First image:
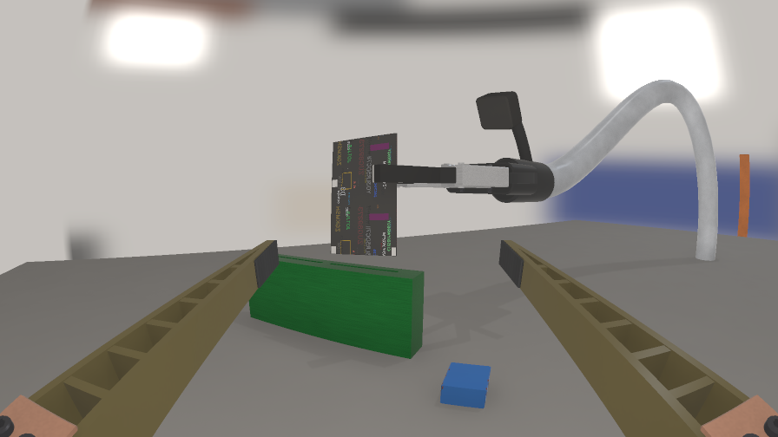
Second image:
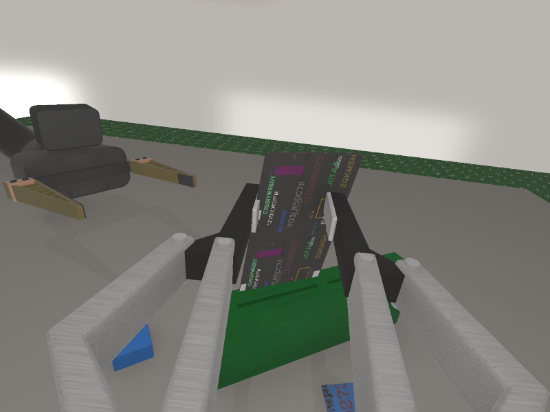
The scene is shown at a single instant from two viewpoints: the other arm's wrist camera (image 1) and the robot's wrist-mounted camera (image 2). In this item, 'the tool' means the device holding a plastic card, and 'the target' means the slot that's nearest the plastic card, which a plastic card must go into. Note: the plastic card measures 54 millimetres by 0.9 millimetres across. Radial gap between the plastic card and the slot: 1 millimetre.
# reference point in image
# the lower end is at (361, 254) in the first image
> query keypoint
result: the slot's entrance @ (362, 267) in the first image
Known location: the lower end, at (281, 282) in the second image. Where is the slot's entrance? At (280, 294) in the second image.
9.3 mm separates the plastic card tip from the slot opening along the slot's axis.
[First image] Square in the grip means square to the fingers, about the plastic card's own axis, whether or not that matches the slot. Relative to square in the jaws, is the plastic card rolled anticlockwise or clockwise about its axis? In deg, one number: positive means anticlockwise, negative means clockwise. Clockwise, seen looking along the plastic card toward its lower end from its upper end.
28
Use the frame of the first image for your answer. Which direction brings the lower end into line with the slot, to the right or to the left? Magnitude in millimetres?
0.1 mm right
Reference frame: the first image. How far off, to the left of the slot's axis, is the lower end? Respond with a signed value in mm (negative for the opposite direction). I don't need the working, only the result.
0.1
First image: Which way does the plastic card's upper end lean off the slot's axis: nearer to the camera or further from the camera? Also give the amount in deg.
8° further
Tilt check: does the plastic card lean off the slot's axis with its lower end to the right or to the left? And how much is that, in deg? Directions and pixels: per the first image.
1° left
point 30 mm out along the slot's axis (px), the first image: (361, 226)
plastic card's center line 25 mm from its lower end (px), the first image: (362, 220)
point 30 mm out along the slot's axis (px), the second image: (284, 255)
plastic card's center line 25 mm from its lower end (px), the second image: (290, 252)
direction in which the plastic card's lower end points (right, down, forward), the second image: [-0.19, 0.84, 0.51]
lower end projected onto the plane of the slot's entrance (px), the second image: (279, 294)
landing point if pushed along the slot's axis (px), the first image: (362, 267)
